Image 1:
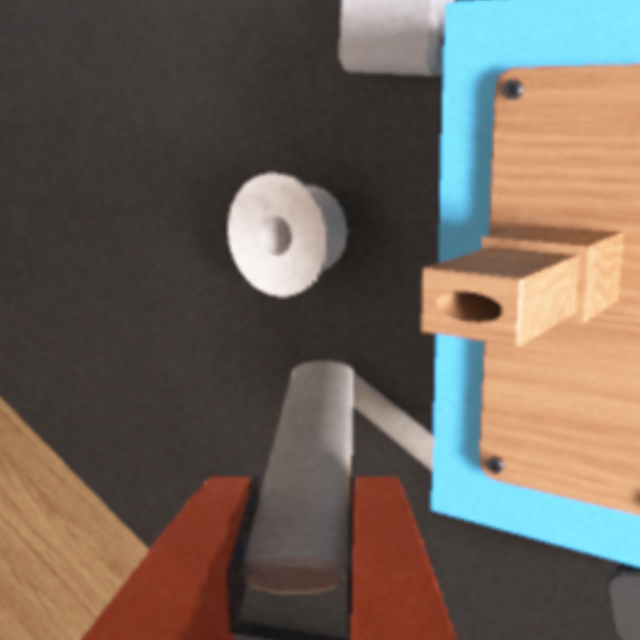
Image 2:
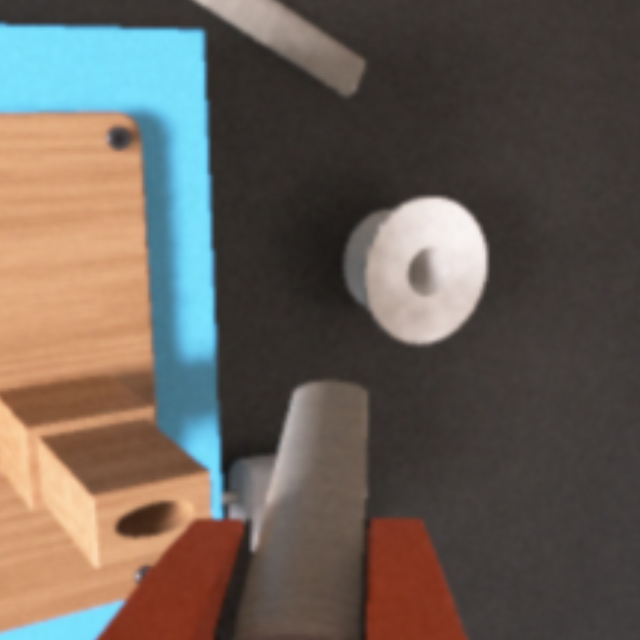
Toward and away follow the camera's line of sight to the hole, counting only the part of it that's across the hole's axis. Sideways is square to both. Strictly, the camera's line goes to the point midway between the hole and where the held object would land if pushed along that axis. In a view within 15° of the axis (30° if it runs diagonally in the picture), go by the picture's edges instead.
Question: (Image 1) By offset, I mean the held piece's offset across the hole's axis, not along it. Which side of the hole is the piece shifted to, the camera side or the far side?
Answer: The far side, 37.2 mm.
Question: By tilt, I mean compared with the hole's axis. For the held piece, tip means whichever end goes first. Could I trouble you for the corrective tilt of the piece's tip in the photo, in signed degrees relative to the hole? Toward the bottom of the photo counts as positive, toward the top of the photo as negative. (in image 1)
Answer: +14.7°
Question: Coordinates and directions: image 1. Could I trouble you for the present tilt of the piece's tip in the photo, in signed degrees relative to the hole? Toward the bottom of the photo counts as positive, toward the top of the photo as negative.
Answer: -14.7°
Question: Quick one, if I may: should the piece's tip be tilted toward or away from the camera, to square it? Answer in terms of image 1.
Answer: Toward
